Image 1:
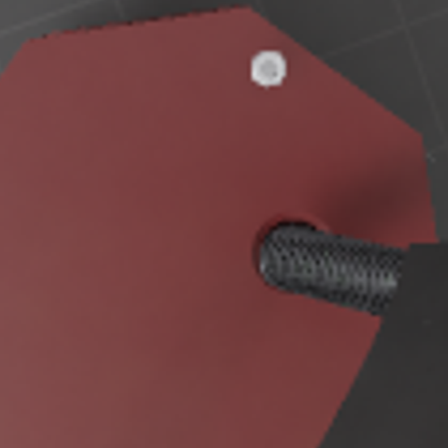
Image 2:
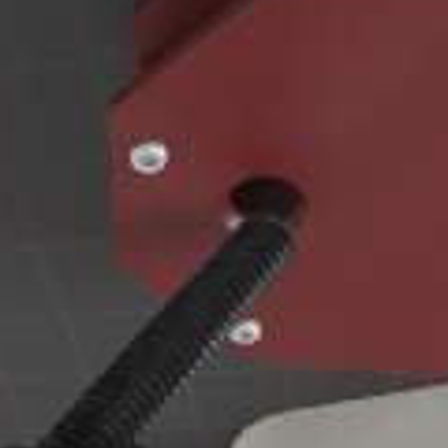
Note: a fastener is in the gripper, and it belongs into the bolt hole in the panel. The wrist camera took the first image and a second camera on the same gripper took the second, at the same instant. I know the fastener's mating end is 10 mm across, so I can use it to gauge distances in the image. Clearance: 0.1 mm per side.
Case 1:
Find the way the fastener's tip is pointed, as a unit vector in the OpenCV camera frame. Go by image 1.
[-0.59, -0.13, 0.80]

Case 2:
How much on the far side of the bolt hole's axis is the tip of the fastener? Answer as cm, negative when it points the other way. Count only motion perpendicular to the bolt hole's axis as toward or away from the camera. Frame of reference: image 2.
0.07

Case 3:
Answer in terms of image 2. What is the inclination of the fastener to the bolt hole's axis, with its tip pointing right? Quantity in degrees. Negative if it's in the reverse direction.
27

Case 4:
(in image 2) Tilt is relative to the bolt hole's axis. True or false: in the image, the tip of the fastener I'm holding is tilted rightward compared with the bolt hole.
True

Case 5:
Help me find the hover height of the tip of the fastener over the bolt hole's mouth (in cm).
0.52 cm

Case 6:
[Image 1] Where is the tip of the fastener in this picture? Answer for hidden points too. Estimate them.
(286, 256)

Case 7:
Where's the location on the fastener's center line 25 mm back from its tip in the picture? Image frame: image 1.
(380, 280)

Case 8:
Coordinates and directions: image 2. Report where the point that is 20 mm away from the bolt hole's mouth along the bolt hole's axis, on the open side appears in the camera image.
(250, 310)

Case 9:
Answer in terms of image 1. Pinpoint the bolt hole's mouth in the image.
(294, 252)

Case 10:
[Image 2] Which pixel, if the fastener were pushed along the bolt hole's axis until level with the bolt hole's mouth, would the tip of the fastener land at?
(273, 211)

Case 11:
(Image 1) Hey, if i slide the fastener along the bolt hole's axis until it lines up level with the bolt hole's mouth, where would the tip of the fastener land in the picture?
(283, 250)

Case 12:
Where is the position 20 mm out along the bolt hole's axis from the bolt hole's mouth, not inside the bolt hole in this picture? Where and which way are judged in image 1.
(305, 279)

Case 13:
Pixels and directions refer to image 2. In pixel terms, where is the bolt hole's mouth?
(262, 208)

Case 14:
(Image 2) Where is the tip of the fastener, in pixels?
(270, 237)
